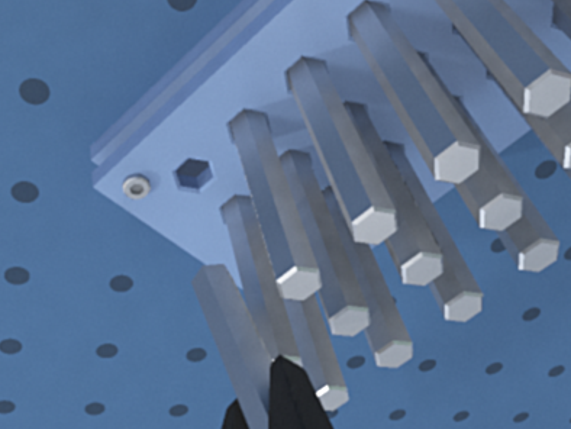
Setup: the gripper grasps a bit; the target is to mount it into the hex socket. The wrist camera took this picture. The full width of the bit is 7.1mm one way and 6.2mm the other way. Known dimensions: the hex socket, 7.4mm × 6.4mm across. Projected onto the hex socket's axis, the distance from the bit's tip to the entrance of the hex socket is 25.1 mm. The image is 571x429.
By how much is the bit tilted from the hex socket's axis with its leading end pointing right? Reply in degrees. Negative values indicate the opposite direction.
-7

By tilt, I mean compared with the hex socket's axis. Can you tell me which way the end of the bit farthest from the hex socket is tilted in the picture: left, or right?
Right

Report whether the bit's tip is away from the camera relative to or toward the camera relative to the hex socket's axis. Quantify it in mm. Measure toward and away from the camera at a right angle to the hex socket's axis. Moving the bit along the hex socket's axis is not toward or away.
away, 2.6 mm

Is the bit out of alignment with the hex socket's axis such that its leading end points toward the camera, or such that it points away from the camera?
away

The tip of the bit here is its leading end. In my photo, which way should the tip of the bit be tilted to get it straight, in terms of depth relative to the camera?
Toward the camera

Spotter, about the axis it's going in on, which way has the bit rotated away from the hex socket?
Counterclockwise
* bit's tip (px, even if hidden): (211, 278)
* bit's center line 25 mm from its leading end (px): (255, 379)
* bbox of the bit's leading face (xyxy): [194, 264, 228, 292]
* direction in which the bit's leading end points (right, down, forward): [-0.32, -0.60, 0.74]
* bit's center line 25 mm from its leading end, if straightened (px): (236, 396)
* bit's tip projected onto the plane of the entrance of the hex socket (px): (192, 187)
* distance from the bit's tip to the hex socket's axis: 2.8 mm
